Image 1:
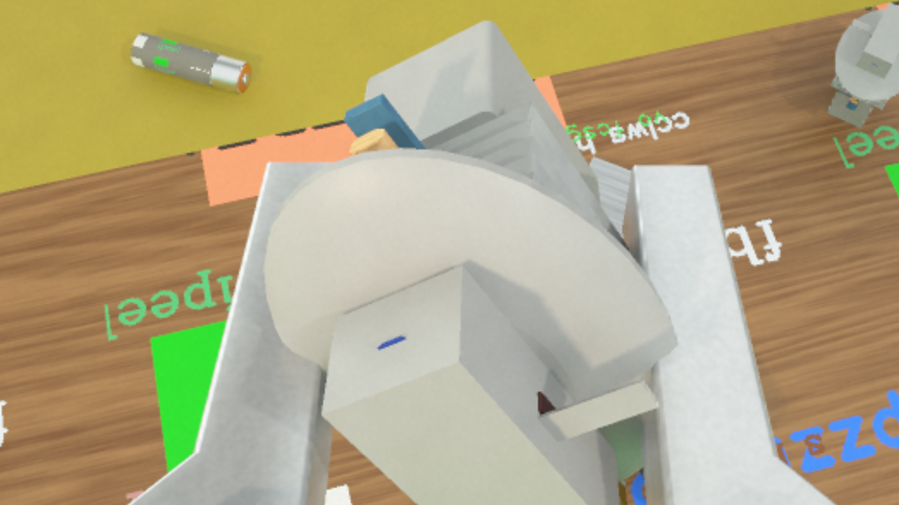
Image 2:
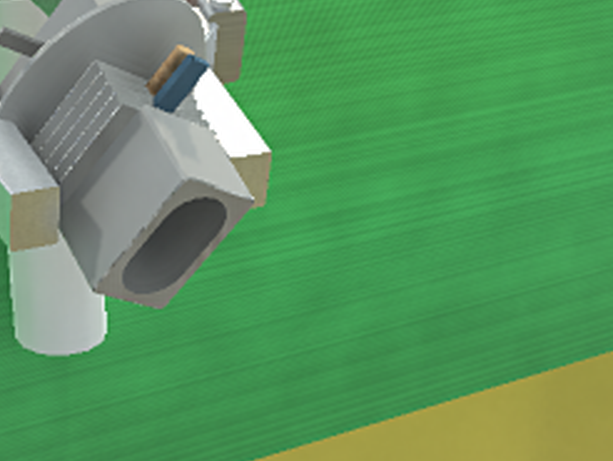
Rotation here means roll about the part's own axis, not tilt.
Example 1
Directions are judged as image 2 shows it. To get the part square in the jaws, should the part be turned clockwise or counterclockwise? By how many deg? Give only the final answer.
Counterclockwise, 30°
